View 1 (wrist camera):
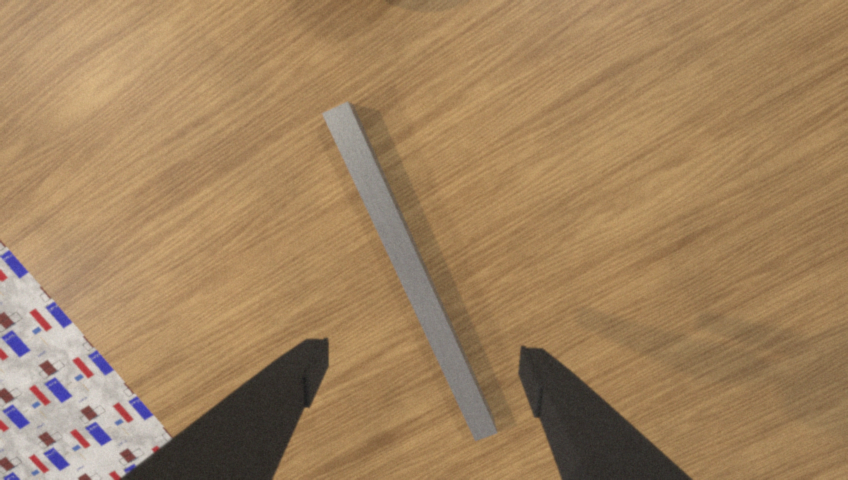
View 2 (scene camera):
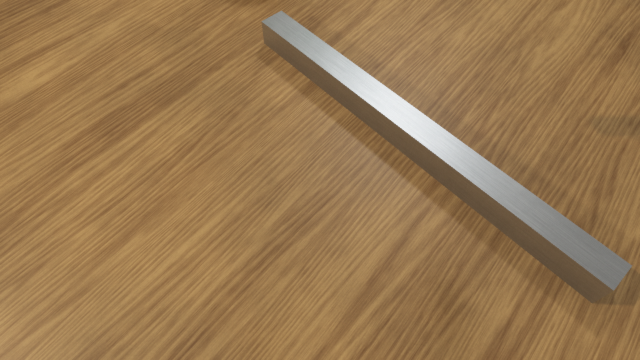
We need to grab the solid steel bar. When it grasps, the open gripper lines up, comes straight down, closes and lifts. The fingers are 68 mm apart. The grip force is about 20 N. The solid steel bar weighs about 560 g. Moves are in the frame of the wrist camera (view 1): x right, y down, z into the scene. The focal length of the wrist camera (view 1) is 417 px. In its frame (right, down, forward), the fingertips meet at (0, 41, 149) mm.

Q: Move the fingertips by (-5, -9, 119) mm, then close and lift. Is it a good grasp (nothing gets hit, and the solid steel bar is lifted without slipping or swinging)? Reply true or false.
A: false

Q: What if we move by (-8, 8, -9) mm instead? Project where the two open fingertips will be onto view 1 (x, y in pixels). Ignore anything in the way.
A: (300, 383) and (502, 391)

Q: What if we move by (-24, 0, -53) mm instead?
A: (171, 412) and (464, 425)

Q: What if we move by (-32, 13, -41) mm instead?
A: (168, 445) and (430, 457)

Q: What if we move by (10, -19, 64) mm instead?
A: (377, 281) and (510, 286)

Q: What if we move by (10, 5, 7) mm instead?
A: (359, 359) and (540, 366)

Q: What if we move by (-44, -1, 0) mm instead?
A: (205, 349) and (394, 357)

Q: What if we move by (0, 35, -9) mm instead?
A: (323, 463) and (525, 472)
